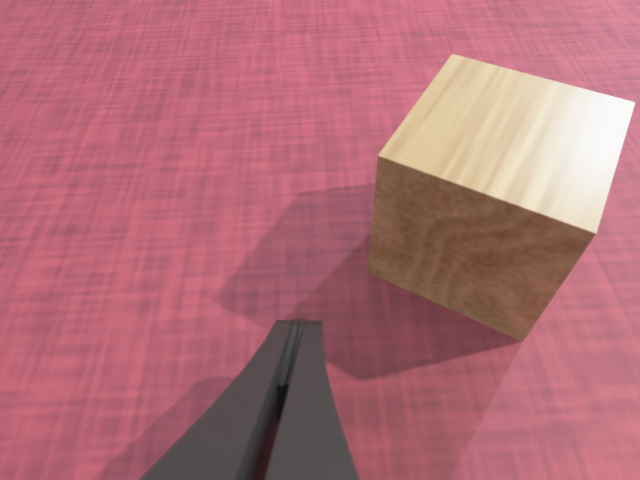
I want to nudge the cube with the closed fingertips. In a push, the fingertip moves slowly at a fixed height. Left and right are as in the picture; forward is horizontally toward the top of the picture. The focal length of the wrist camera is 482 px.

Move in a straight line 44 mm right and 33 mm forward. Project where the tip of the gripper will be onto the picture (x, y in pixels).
(447, 232)

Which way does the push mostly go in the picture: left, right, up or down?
right

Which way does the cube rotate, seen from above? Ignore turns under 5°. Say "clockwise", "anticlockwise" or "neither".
neither
